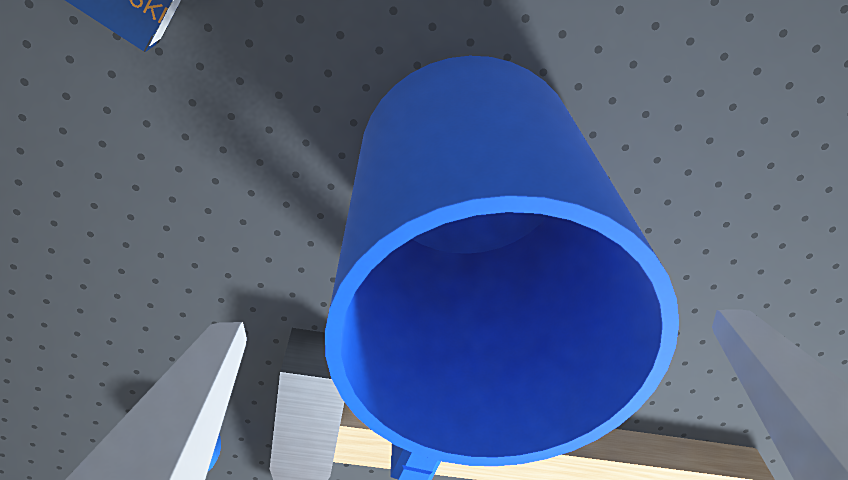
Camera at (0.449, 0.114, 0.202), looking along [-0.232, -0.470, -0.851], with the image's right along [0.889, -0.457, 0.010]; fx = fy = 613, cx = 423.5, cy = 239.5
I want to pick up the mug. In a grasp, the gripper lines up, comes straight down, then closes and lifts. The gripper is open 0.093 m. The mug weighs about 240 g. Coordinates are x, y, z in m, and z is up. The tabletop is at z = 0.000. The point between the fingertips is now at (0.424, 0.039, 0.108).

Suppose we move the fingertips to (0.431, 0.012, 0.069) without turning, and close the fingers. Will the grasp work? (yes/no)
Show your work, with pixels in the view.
Open fingertips: (363, 296) and (705, 287)
Their height above the table: 0.069 m
Way in: a finger hits the mug at (333, 376).
Answer: no

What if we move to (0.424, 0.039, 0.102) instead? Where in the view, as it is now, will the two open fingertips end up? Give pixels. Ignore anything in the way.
(252, 309) and (702, 298)

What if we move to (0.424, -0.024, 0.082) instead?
(399, 425) and (729, 417)

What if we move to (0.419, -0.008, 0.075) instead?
(359, 374) and (690, 366)

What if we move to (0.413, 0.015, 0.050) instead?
(309, 273) and (617, 265)

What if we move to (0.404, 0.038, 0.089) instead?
(199, 314) and (598, 303)

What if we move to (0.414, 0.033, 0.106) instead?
(228, 362) and (671, 350)
